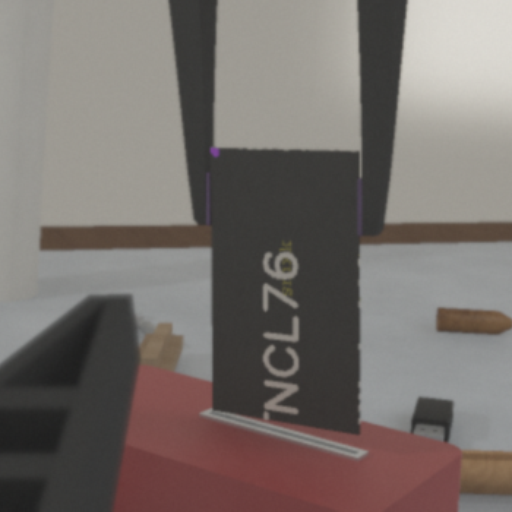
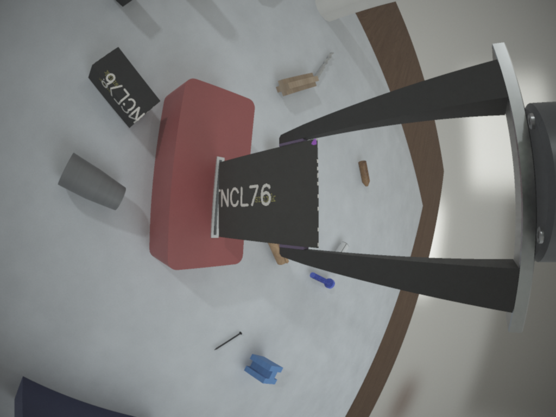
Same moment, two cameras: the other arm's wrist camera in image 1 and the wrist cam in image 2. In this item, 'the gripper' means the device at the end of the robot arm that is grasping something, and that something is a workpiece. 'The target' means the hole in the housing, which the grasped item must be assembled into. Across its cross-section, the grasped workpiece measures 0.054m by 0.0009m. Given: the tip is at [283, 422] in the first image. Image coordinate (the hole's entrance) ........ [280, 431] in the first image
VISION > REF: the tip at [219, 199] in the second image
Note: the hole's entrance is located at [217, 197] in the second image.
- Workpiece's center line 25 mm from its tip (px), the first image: [283, 343]
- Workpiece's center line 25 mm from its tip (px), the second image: [240, 197]
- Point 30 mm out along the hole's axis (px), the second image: [242, 198]
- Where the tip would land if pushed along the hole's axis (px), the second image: [216, 199]
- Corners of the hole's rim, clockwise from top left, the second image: [219, 159], [222, 160], [216, 235], [213, 235]
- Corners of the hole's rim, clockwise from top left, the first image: [207, 413], [212, 411], [359, 451], [355, 454]
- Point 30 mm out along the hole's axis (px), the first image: [286, 338]
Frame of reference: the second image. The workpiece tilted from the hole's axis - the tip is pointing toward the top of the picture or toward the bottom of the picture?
Down
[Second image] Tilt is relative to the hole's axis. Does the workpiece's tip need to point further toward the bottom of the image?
No
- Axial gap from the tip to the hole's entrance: 0.0035 m
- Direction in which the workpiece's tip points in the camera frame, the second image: [-0.72, 0.01, 0.69]
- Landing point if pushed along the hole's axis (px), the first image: [283, 433]
